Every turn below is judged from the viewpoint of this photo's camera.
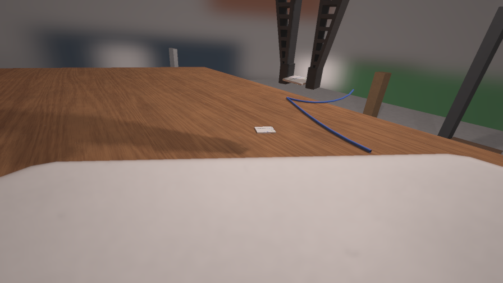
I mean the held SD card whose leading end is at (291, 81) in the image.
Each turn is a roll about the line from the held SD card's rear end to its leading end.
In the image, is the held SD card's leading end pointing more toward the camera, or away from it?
toward

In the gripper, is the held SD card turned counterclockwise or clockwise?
clockwise
